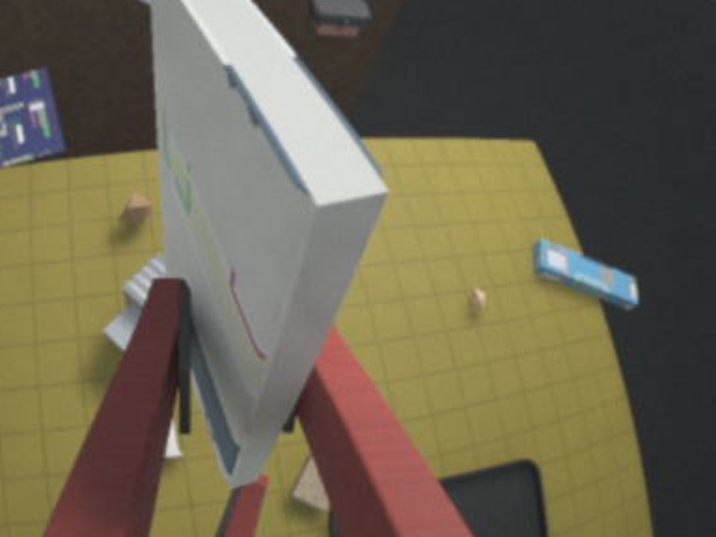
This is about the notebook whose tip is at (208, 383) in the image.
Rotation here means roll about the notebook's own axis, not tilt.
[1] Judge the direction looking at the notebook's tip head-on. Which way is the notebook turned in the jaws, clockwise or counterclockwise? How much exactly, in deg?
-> clockwise, 17°
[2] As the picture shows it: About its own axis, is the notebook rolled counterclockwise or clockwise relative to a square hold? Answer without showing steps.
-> counterclockwise
